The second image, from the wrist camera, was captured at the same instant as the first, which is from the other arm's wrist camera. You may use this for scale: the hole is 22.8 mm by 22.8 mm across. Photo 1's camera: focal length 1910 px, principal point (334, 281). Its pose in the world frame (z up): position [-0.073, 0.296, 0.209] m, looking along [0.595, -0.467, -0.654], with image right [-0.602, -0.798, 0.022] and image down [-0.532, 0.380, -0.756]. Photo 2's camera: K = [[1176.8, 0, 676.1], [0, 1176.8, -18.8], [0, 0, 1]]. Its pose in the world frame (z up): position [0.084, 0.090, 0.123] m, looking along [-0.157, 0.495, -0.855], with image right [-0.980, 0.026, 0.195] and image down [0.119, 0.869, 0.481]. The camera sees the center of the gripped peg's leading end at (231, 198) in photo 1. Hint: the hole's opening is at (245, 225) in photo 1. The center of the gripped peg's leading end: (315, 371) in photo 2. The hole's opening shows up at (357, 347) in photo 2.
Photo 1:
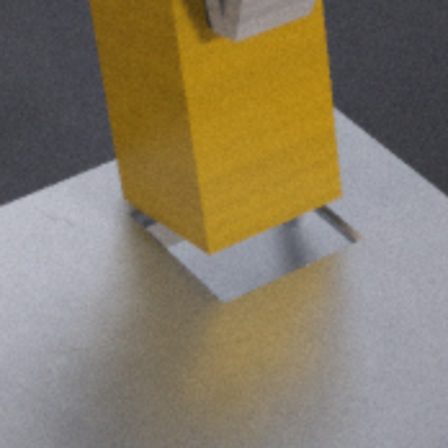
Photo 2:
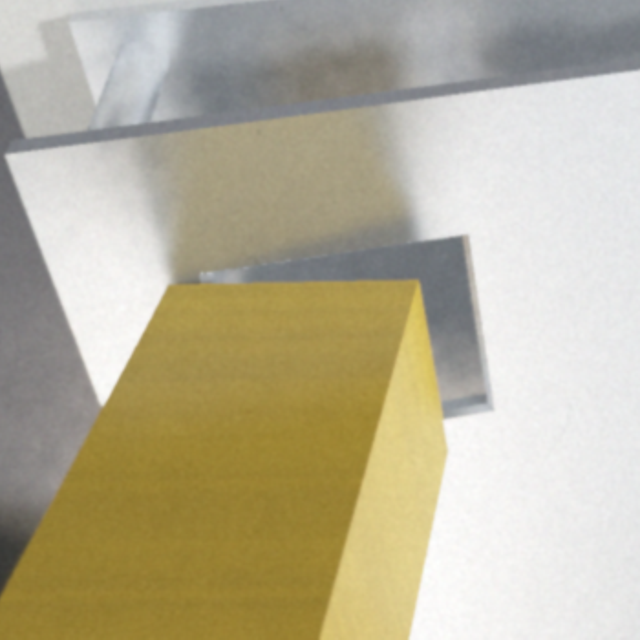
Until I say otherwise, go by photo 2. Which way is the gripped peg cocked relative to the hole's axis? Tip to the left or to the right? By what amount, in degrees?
Right, 11.3°
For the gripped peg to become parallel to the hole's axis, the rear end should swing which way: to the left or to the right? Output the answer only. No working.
Right
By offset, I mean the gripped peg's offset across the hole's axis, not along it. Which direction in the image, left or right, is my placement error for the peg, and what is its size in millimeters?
Left, 3.7 mm
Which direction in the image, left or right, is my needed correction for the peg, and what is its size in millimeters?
Right, 3.7 mm
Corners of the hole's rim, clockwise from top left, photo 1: (134, 213), (264, 158), (358, 237), (224, 299)
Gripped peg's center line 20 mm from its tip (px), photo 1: (214, 71)
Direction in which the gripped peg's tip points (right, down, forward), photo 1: [0.09, 0.85, 0.52]
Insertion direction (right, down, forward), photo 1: [-0.02, 0.76, 0.65]
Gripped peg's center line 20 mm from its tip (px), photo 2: (246, 567)
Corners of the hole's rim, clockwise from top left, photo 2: (208, 278), (462, 239), (488, 408), (258, 448)
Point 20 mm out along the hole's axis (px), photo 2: (348, 529)
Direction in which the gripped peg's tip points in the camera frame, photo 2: [0.00, -0.49, 0.87]
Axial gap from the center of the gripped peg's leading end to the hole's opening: 2.5 mm
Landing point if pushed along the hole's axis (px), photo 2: (316, 352)
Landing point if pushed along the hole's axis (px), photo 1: (231, 211)
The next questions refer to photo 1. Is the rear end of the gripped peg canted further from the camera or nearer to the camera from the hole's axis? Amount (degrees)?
Further, 9.8°
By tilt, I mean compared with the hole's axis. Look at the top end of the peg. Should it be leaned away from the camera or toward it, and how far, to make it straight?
Toward the camera, 9.8 degrees
